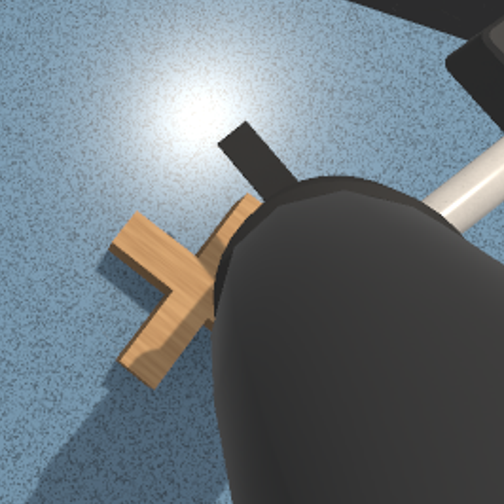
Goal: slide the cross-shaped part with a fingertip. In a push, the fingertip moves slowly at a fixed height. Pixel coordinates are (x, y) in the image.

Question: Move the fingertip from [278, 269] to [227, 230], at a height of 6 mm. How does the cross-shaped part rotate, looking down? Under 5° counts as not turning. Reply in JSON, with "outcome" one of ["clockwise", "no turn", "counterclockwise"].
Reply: {"outcome": "counterclockwise"}
